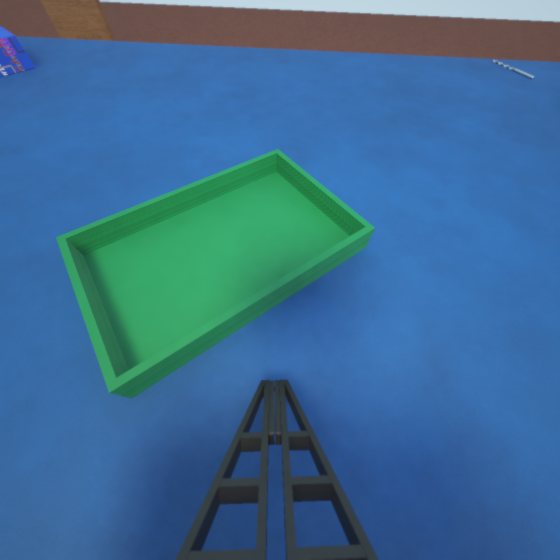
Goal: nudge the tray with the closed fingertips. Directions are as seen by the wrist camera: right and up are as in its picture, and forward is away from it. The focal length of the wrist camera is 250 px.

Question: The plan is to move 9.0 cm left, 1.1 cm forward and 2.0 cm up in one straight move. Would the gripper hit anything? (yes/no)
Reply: yes
